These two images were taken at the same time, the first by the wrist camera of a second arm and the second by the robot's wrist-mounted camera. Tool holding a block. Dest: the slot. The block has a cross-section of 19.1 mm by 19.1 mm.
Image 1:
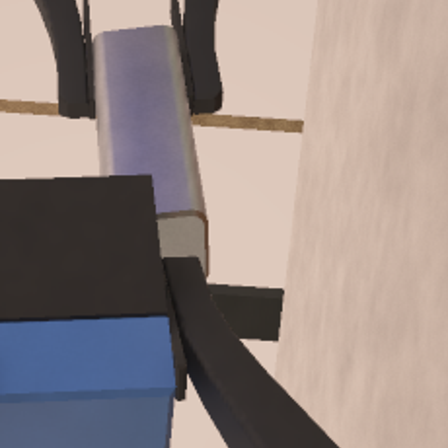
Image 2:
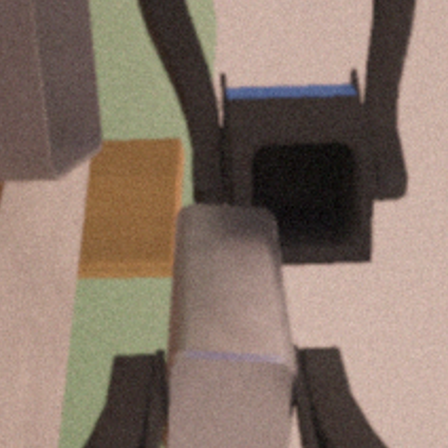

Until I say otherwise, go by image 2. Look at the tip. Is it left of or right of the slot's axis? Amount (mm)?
17 mm left
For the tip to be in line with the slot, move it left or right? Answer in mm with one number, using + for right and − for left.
17
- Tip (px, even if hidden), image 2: [223, 251]
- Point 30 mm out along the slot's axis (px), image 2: [317, 244]
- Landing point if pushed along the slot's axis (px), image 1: [159, 267]
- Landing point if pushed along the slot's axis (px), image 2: [223, 247]
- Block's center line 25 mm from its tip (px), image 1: [148, 170]
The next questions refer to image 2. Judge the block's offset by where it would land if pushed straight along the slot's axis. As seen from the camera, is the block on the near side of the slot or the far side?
far
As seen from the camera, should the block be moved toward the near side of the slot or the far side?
near
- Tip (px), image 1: [158, 255]
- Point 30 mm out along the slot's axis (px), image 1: [67, 123]
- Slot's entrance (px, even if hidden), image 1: [71, 235]
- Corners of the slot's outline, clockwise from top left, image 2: [250, 146], [357, 142], [354, 246], [253, 250]
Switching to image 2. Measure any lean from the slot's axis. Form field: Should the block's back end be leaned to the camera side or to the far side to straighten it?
The back end should be leaned 4° to the camera side.
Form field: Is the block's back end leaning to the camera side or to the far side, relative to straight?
The back end leans 4° to the far side.
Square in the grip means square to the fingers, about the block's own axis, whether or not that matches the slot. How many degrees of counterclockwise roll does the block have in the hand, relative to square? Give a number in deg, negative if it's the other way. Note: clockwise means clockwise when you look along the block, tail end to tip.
-6
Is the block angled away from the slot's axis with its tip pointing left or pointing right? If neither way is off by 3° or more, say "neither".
neither
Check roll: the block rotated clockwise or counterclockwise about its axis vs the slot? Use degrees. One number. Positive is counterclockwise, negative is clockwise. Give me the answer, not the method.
-6
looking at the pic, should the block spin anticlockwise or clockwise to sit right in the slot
anticlockwise
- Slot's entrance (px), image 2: [303, 197]
